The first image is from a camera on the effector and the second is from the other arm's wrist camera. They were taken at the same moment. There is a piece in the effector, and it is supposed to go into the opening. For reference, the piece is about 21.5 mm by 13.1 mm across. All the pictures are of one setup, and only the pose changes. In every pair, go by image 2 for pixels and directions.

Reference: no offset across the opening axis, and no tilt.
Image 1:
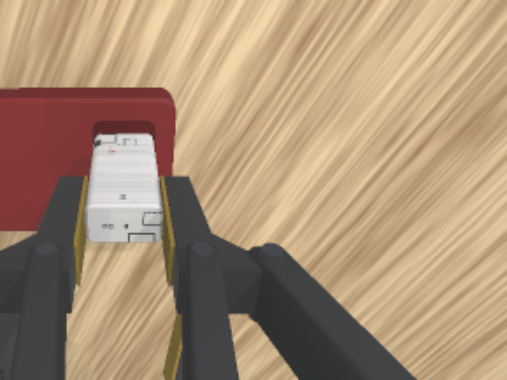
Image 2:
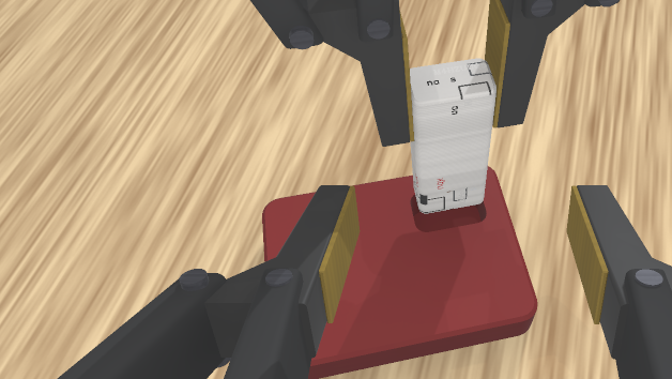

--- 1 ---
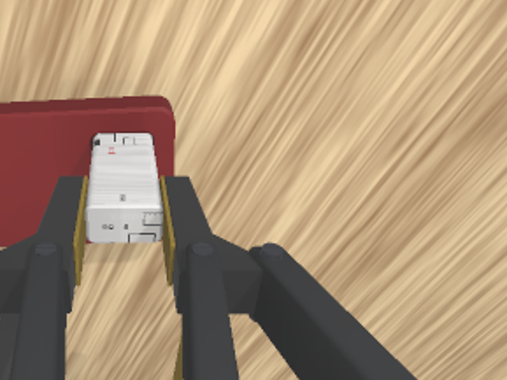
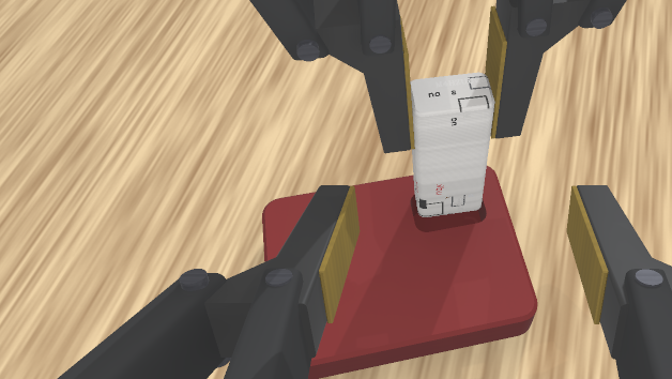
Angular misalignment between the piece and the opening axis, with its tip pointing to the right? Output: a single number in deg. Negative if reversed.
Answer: -0.5
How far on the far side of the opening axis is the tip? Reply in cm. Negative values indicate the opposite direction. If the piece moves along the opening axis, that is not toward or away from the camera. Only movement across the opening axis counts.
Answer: 0.2
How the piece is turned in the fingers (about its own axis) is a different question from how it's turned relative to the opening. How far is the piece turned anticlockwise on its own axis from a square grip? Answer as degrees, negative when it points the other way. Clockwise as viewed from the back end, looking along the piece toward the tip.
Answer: 0.0
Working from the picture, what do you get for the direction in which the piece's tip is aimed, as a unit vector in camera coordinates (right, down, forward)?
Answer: [-0.03, 0.51, 0.86]

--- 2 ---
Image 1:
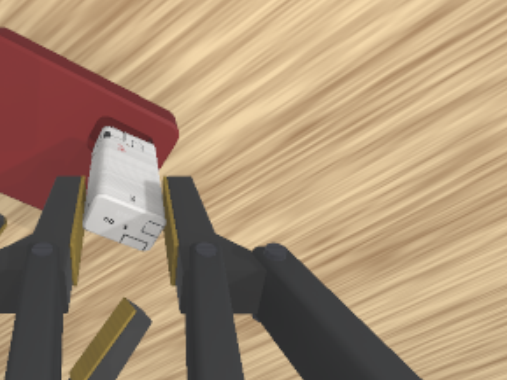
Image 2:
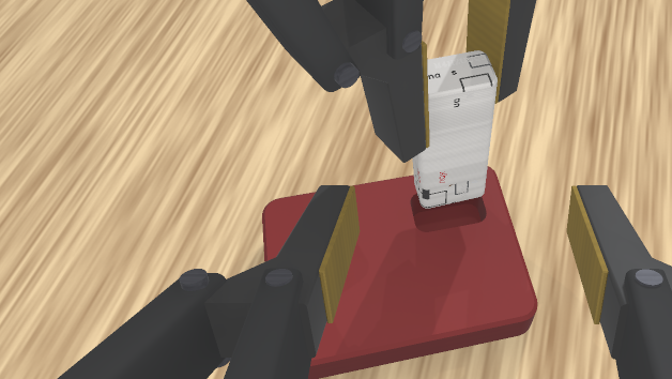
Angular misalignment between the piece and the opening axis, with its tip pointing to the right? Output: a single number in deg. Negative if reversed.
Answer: 0.0
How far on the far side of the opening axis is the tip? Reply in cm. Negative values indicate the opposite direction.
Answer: 0.2
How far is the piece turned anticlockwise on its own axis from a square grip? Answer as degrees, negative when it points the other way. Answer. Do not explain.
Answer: -24.7
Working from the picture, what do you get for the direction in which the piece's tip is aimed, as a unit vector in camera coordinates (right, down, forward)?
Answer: [-0.02, 0.51, 0.86]
